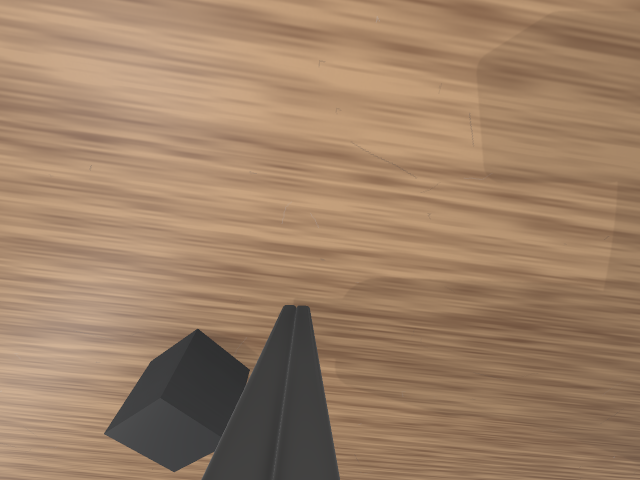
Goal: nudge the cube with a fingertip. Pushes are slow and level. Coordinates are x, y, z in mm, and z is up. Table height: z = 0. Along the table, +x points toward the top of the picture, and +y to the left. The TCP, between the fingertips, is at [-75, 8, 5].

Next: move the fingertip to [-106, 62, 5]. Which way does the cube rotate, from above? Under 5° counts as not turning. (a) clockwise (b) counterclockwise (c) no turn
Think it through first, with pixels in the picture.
The push goes from [296, 310] to [181, 361].
In the picture, it goes mostly left.
The center of mass is at [186, 397]. Projected to the push's height, it's at [196, 374].
The push's line passes above the center of mass.
Pushing left, above the center of mass, turns it counterclockwise.
Answer: b
